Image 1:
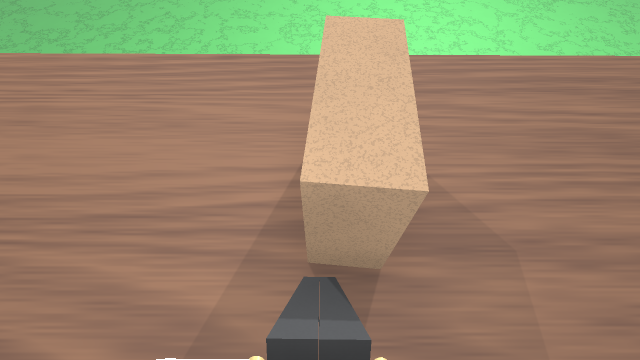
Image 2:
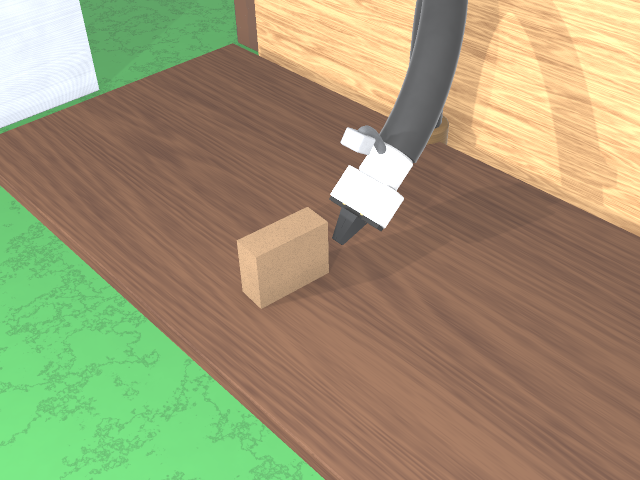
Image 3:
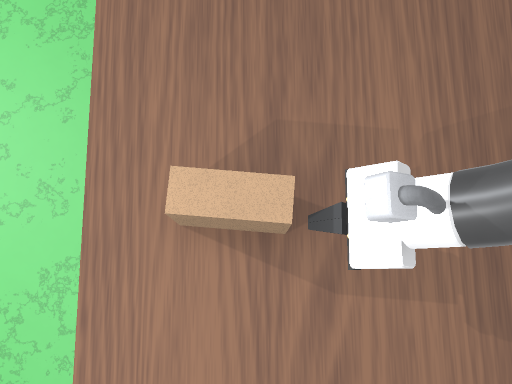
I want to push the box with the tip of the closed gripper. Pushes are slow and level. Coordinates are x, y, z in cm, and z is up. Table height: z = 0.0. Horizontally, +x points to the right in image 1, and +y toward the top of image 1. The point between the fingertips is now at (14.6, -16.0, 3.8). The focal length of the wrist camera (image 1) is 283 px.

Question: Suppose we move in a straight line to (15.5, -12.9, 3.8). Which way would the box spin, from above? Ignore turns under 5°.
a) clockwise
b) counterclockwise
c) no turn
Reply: c

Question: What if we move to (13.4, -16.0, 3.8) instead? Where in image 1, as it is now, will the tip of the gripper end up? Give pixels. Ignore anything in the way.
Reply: (291, 287)

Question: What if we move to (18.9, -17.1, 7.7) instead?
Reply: (454, 295)
